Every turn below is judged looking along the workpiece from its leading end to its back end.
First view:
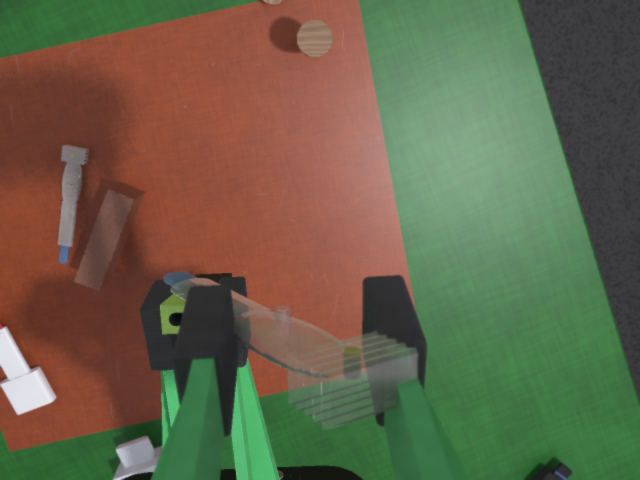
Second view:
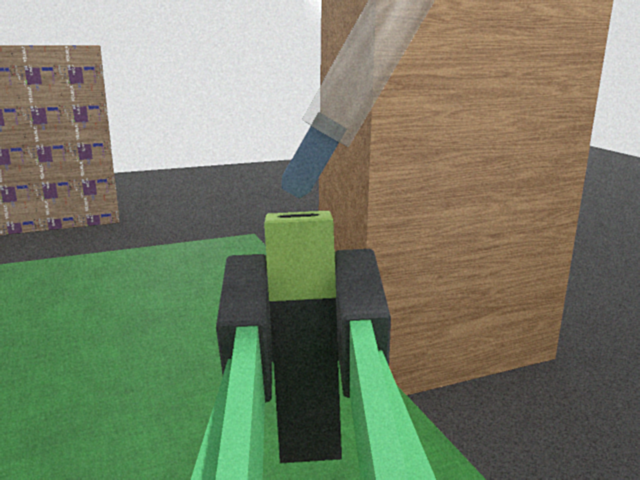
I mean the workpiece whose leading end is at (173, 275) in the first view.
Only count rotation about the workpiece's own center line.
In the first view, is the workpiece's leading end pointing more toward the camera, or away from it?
away
